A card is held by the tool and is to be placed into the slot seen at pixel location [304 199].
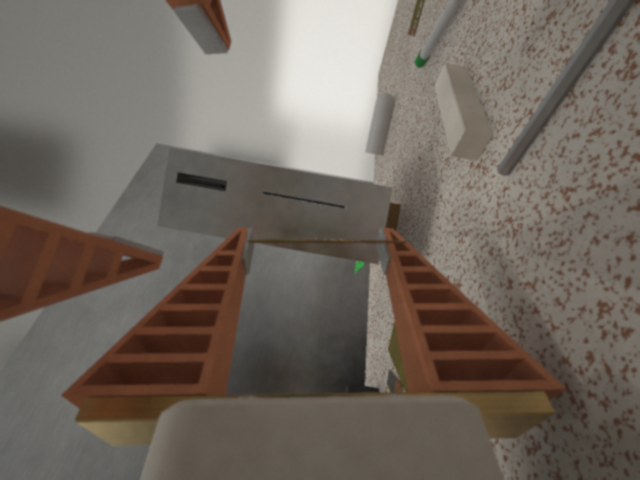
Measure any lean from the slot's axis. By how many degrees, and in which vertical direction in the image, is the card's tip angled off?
1.5° down

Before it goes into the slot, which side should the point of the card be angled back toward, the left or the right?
It should be angled back toward the right.

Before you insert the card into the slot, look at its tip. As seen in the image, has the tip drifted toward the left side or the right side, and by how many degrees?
The left side, 8.0 degrees

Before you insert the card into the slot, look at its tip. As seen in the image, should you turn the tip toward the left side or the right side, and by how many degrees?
The right side, 8.0 degrees

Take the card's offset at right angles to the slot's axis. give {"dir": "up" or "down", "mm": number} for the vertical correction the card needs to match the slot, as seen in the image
{"dir": "up", "mm": 25.1}

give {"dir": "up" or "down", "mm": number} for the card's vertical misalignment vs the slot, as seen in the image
{"dir": "down", "mm": 25.1}

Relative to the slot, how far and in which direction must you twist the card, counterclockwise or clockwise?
Twist it 9.4° clockwise.

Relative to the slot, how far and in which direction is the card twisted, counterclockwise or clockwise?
It's twisted 9.4° counterclockwise.
